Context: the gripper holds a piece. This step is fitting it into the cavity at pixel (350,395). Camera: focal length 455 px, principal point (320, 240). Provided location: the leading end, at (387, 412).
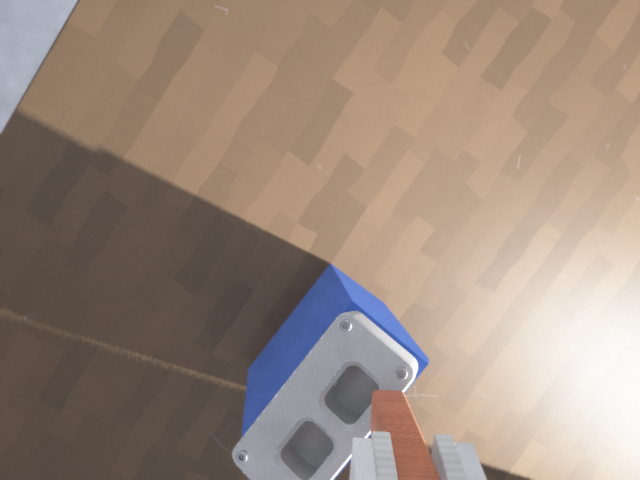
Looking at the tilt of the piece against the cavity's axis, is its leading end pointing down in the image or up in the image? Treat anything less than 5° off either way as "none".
Up
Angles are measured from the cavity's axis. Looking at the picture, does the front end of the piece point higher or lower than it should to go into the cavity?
higher
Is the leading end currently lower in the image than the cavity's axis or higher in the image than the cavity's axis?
Lower
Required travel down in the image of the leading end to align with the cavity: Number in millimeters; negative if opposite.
-3.8
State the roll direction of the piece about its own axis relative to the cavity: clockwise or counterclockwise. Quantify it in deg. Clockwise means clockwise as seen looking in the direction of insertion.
Counterclockwise, 35°
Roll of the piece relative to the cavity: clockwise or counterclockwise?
Counterclockwise
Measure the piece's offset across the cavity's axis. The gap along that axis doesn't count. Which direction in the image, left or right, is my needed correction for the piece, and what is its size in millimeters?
Left, 16.1 mm
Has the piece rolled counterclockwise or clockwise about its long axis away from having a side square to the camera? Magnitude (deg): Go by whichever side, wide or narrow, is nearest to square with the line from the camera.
Clockwise, 20°
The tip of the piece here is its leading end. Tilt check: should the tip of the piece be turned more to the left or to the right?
right
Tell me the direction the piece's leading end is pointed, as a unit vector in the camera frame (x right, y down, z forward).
[0.01, -0.08, 1.00]
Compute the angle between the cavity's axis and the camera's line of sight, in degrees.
17°
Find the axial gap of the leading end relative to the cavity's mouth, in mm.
7.2 mm
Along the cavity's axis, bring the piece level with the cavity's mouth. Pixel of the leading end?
(389, 407)
